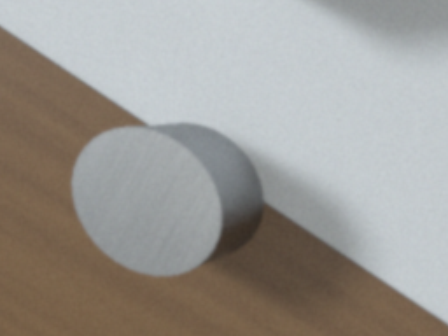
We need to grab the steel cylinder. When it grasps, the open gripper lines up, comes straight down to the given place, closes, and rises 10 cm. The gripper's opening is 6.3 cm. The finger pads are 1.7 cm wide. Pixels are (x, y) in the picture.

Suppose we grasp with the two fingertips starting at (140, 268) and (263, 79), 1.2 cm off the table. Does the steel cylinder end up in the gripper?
Yes
